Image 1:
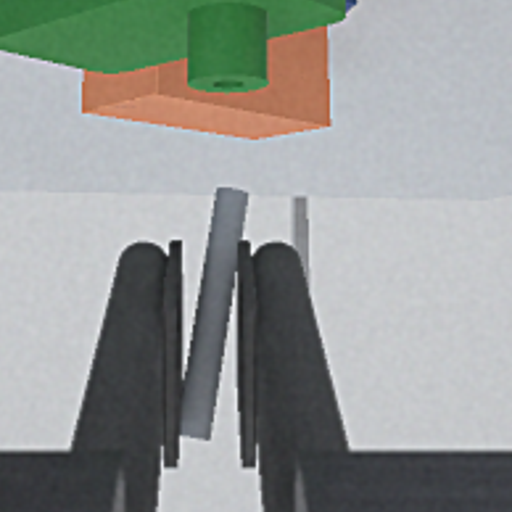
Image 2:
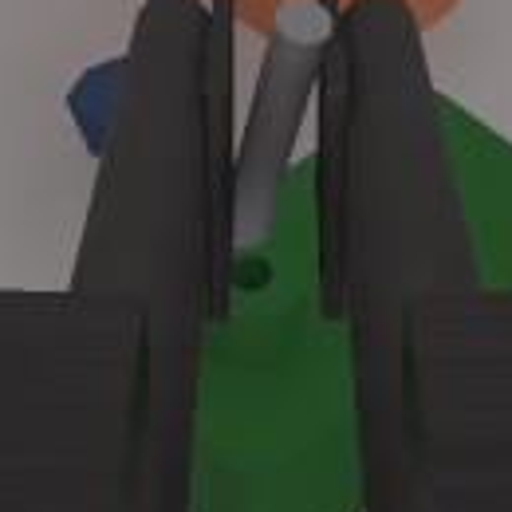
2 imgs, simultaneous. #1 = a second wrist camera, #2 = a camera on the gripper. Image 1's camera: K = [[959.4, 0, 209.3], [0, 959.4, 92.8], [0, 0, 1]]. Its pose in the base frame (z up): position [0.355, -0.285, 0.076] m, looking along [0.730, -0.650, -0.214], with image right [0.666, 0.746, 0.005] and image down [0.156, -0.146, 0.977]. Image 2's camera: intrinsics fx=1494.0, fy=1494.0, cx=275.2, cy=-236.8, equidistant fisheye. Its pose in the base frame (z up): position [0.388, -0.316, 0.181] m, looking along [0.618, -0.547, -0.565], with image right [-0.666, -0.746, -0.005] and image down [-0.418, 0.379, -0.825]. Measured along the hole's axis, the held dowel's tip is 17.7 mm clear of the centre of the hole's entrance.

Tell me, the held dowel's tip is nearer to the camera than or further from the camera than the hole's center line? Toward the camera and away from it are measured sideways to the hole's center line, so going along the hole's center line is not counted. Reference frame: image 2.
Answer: nearer

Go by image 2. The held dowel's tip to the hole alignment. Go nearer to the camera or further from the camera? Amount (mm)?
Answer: further, 7.1 mm

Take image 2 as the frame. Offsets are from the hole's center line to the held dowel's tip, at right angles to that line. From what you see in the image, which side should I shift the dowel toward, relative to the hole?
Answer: The right

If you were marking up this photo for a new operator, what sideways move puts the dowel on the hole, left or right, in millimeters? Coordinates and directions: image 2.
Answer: Right, 0.7 mm

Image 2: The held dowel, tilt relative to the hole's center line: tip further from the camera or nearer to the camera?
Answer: further

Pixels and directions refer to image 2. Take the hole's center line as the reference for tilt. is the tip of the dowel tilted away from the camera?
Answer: yes

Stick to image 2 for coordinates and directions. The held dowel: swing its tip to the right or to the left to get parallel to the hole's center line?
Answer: right
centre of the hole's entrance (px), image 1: (228, 84)
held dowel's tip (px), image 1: (232, 192)
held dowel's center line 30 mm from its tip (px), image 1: (197, 405)
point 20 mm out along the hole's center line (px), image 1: (229, 212)
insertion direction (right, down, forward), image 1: [-0.01, -0.98, 0.21]
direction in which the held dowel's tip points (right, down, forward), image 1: [0.17, -0.93, 0.33]
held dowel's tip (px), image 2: (242, 227)
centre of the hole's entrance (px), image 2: (250, 272)
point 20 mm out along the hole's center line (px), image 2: (247, 159)
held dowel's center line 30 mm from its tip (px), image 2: (294, 50)
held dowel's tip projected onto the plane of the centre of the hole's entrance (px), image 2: (246, 324)
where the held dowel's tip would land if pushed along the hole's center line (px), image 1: (231, 73)
